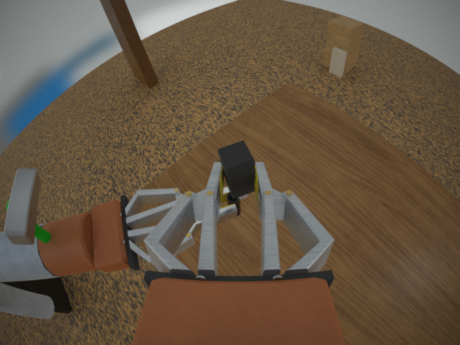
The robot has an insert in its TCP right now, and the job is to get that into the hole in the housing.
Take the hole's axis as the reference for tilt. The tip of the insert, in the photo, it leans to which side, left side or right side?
right

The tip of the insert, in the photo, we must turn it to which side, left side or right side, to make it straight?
left

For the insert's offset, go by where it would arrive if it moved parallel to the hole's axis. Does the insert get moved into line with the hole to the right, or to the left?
left

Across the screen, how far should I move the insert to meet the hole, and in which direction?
10.1 mm to the left

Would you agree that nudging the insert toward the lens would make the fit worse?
Yes

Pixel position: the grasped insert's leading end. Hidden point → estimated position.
(242, 194)

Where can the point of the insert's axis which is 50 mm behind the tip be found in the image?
(237, 168)

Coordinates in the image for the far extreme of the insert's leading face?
(241, 190)

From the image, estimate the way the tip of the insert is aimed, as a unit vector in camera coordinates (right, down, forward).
[0.12, 0.55, 0.83]

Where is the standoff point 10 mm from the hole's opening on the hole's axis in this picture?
(232, 192)

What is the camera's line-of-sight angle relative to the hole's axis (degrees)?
27.5 deg

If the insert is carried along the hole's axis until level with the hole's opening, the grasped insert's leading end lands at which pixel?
(242, 199)
